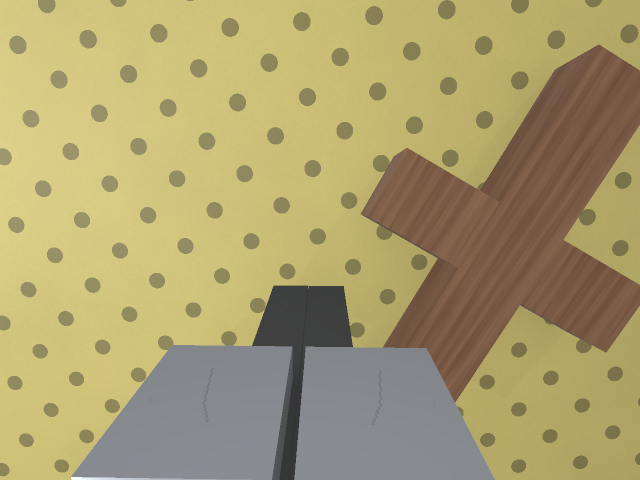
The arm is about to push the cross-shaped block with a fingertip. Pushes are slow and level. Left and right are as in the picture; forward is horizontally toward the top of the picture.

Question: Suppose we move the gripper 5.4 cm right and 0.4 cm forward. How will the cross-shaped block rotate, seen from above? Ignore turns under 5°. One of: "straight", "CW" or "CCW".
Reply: CCW
